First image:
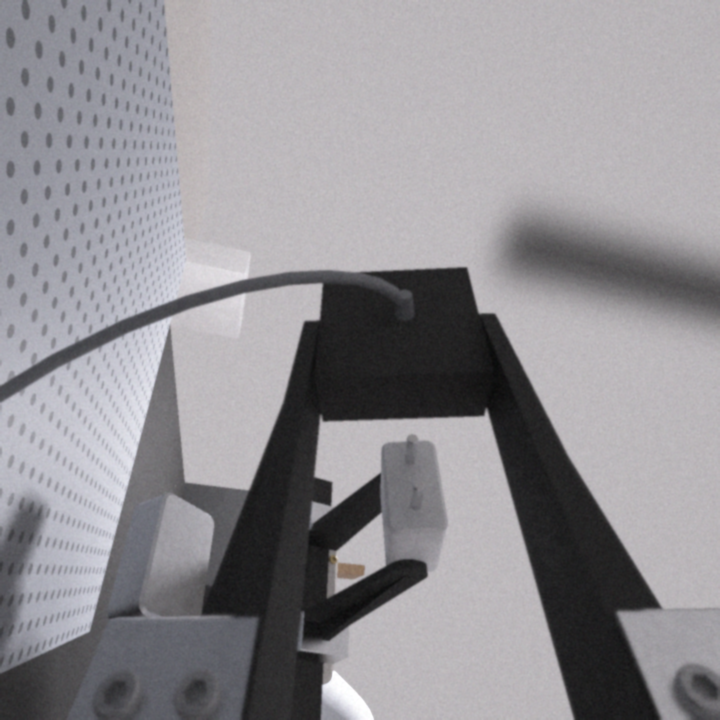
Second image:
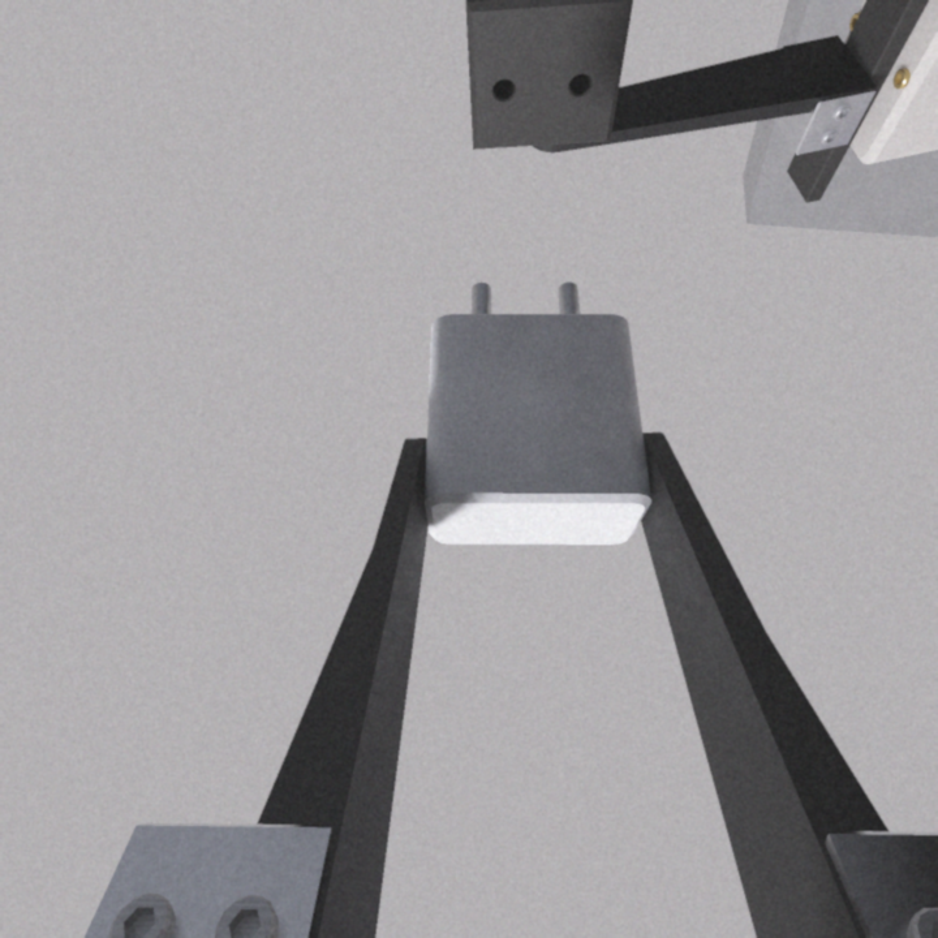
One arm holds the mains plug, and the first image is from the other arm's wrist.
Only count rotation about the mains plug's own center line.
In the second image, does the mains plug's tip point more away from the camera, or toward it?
away
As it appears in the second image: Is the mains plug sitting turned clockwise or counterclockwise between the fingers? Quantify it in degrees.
clockwise, 2.9°
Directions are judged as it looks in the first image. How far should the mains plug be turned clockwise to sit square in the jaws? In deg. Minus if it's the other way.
2.9
